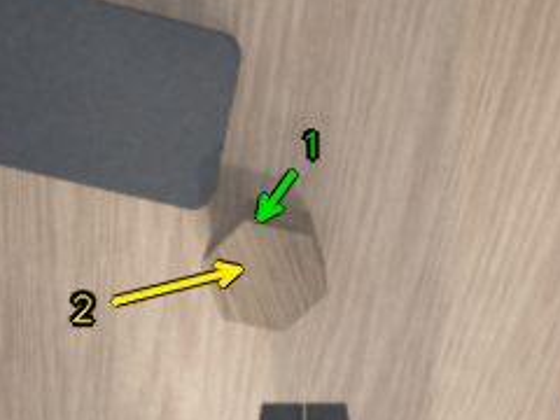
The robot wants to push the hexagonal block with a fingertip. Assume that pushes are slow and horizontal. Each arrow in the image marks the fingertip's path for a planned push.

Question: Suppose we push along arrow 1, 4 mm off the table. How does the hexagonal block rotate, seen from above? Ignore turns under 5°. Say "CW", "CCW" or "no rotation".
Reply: CCW
